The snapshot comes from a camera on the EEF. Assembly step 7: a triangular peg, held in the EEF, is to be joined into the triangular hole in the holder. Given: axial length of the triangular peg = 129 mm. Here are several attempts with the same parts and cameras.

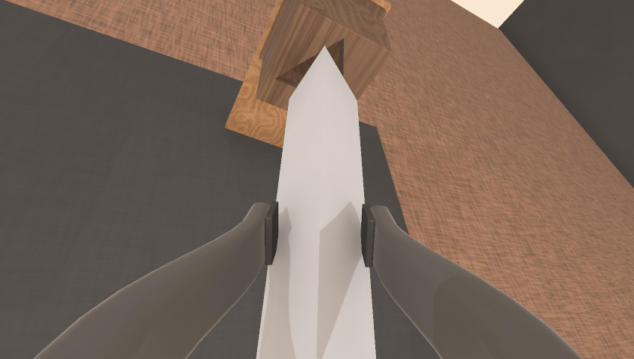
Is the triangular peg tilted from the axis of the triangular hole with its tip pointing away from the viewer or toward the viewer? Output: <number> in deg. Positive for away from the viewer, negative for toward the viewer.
-2

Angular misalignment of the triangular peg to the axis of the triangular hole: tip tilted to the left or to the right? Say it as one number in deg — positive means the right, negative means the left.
2

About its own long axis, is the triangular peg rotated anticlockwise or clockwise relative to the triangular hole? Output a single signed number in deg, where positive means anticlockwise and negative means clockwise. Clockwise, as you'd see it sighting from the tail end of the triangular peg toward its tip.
27

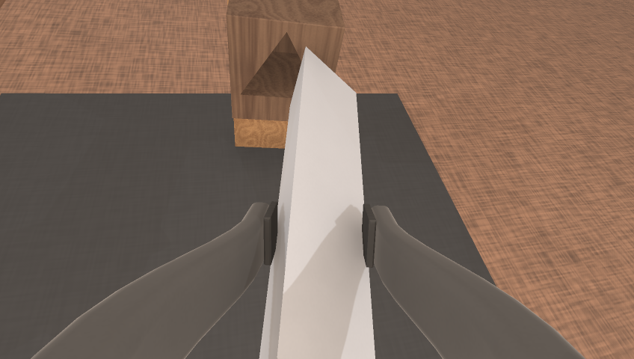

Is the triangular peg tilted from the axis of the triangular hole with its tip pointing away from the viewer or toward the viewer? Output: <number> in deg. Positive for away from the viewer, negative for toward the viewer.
1

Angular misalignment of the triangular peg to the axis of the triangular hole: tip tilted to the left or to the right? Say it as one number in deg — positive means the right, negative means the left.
6

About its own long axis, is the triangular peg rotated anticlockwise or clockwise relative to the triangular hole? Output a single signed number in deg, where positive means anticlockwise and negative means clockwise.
23

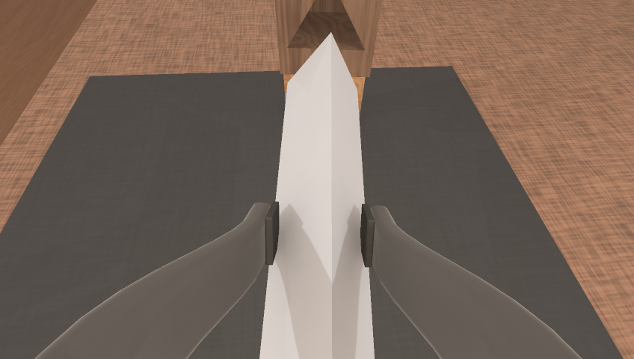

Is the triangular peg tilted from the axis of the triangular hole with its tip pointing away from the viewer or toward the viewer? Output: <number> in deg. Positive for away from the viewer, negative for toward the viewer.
-6

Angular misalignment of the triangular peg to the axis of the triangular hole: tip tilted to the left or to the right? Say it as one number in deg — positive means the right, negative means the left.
0

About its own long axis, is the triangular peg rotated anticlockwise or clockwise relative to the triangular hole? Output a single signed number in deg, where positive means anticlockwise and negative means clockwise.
-5

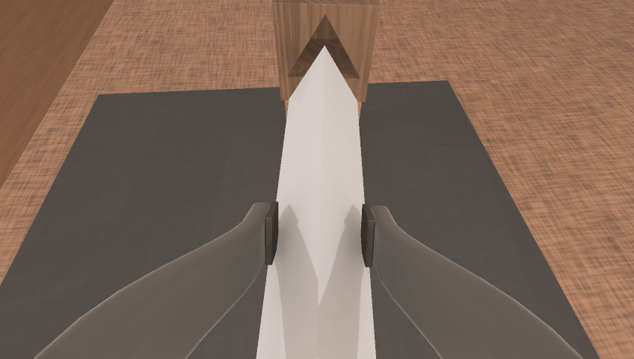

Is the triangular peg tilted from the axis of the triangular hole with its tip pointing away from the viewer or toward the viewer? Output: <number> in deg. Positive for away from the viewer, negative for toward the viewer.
0

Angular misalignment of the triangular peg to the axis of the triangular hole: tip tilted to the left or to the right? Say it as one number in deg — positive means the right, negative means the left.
0

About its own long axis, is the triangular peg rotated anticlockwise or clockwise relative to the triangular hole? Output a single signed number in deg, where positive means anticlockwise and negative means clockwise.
0

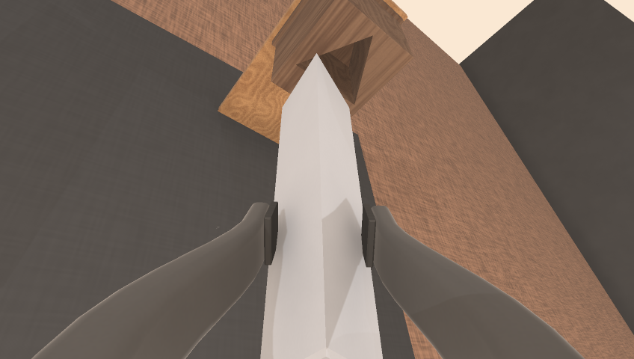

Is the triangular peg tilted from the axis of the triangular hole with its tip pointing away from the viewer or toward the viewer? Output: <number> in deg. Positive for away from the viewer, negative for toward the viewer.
0

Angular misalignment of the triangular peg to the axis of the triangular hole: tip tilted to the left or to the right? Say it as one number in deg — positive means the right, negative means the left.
0

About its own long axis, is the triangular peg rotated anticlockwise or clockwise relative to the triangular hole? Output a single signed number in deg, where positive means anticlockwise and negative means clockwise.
37

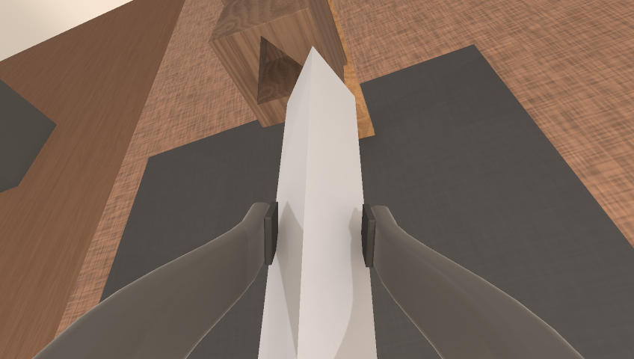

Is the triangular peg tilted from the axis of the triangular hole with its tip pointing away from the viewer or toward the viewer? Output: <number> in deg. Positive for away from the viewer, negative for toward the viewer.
0

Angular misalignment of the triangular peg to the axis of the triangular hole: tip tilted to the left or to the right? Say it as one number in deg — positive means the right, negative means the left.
0

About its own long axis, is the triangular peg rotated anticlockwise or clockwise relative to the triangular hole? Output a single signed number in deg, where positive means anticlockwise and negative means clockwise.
-12

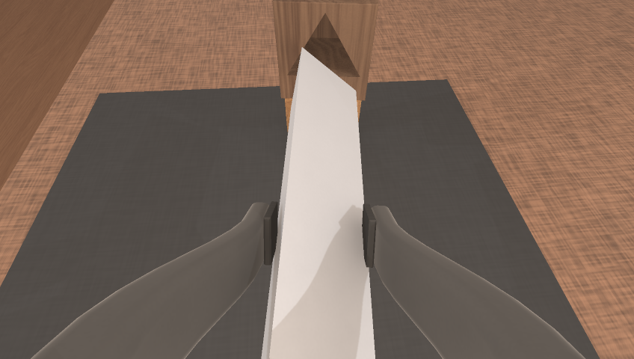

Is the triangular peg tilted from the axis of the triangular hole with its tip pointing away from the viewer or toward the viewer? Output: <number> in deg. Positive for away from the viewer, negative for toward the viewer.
0

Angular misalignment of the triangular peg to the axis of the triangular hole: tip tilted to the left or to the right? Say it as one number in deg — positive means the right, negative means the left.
0

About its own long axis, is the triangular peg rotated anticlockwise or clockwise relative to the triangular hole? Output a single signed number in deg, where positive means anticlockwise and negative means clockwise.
19
